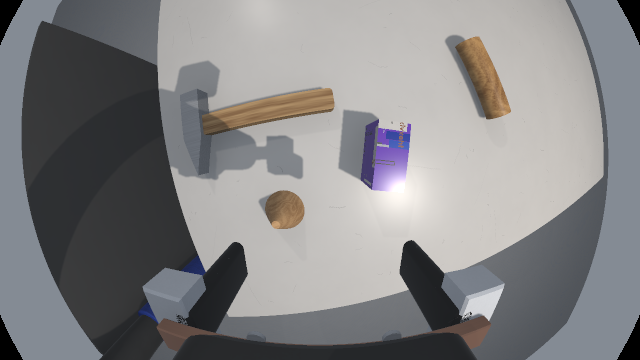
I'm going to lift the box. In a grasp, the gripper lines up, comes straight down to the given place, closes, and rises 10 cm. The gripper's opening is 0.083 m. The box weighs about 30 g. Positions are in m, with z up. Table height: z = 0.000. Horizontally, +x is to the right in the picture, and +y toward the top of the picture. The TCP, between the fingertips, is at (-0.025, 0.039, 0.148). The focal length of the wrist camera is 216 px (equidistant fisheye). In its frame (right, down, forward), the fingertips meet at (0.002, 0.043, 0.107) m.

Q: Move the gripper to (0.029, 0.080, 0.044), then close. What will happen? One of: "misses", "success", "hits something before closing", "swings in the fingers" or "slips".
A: success
